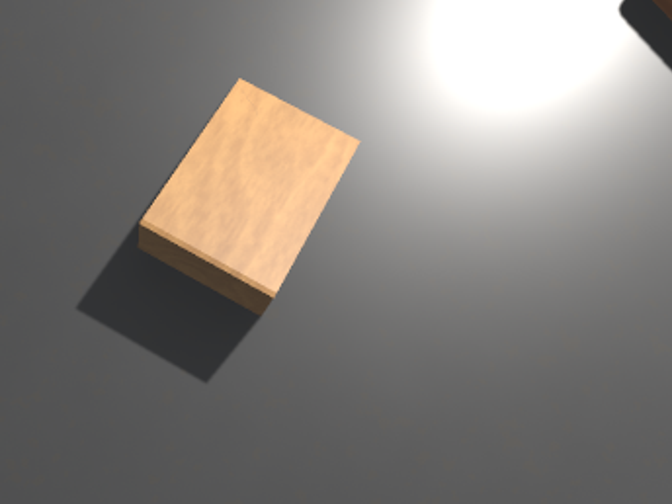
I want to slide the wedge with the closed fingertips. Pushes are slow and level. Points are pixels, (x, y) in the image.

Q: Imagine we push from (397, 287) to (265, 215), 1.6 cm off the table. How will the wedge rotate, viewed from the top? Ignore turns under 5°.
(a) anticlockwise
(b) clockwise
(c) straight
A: c
